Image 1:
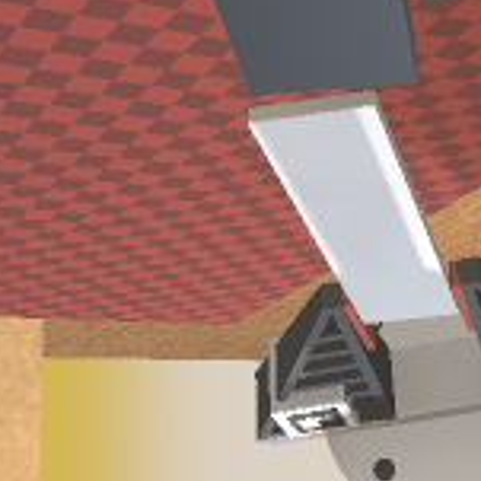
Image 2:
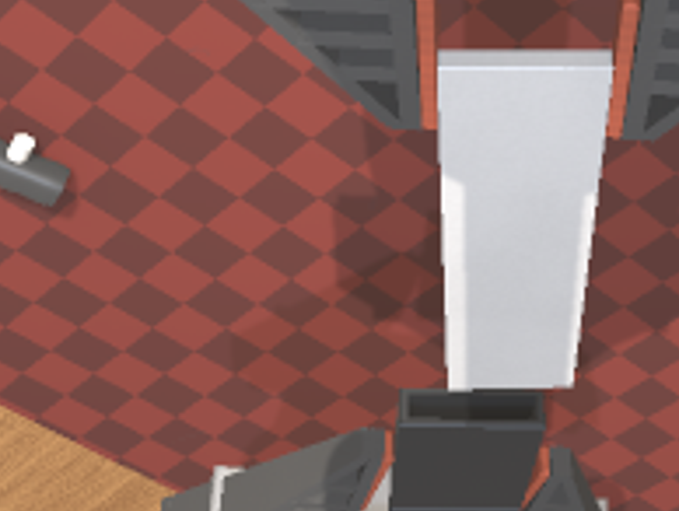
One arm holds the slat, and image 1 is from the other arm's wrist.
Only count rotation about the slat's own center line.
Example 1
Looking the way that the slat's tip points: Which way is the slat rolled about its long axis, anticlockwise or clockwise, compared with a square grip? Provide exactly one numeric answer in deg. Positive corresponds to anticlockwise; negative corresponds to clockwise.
+3.8
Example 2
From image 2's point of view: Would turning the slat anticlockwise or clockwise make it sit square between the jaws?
clockwise
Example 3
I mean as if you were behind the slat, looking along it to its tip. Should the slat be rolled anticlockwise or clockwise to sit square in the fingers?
clockwise
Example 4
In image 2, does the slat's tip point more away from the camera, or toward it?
away
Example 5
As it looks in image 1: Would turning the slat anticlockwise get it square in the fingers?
yes
